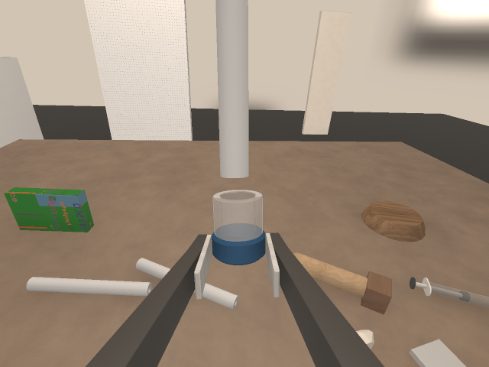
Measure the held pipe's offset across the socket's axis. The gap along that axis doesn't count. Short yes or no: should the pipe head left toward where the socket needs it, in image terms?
No
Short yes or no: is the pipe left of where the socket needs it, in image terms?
Yes
